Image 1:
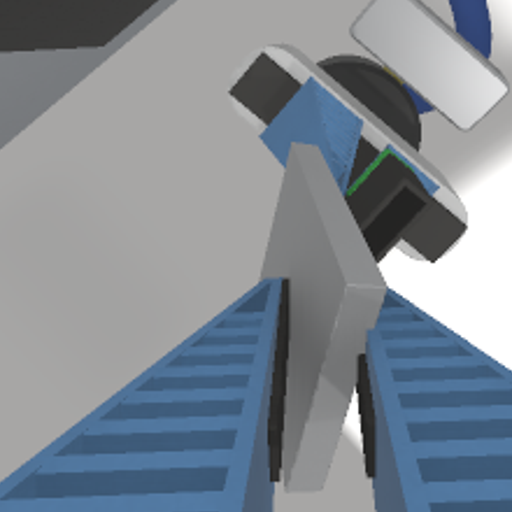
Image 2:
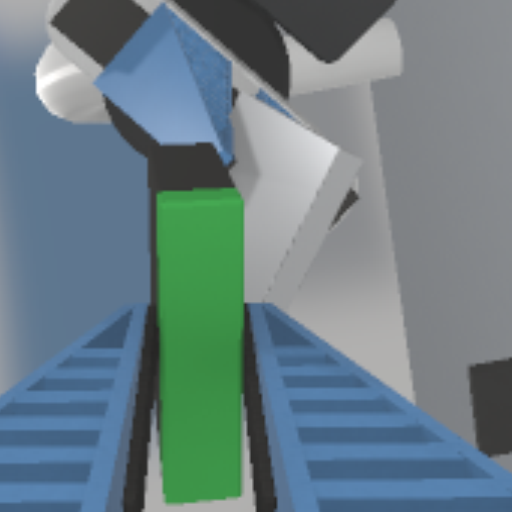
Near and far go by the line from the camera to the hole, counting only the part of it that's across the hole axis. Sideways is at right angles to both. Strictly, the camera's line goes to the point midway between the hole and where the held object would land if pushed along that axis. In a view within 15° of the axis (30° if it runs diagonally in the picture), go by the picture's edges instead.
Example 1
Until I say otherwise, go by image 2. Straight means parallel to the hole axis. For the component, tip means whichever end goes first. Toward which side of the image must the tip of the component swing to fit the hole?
Left

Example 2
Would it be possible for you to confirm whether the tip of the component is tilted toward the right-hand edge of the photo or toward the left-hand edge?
It is tilted toward the right-hand edge.

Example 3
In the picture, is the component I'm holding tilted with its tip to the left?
No

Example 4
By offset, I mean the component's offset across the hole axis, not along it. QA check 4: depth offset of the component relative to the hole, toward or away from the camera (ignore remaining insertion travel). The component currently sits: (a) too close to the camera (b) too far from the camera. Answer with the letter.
b

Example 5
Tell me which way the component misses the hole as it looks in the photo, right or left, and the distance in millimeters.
Right, 19.8 millimeters

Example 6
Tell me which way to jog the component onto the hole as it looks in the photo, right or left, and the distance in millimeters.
Left, 19.8 millimeters

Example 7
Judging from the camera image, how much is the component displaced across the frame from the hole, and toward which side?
19.8 mm toward the right

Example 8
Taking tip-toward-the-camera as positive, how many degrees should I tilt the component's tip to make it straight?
5 degrees

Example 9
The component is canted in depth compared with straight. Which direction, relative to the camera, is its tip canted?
Away from the camera

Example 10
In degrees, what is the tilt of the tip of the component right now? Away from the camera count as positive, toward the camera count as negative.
+5°
